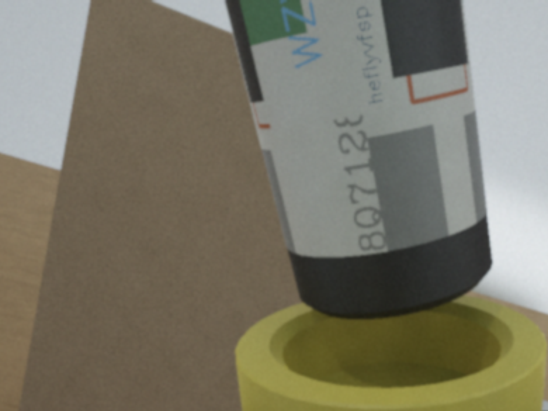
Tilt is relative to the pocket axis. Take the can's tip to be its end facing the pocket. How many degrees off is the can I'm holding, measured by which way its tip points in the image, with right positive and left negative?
9°
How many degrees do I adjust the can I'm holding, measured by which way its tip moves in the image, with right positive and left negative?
-9°
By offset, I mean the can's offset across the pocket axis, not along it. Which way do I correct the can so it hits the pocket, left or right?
left
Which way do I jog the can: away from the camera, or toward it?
toward
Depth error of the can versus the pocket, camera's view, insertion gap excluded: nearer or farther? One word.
farther
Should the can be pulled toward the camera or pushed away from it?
pulled
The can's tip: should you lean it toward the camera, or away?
toward
